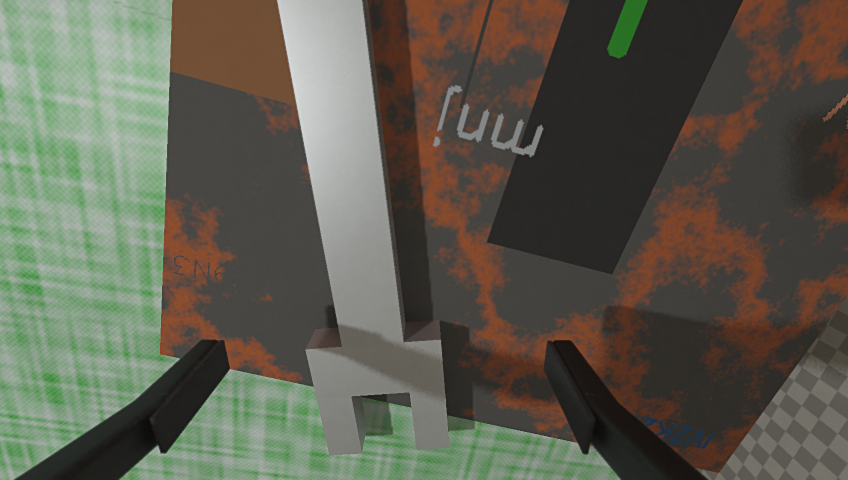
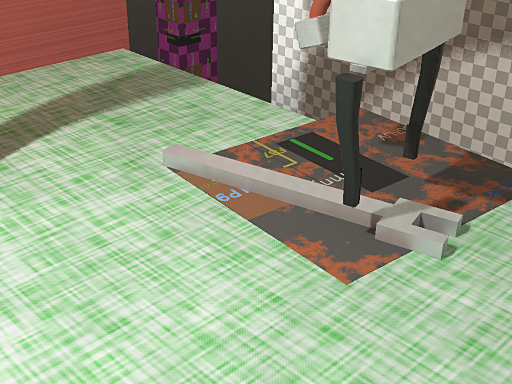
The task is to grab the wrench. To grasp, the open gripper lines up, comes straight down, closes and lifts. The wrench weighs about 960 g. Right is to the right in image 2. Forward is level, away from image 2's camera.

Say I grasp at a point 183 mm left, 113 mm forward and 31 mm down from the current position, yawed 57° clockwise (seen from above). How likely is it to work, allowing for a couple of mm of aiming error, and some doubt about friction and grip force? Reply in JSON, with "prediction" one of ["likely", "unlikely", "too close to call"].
{"prediction": "unlikely"}
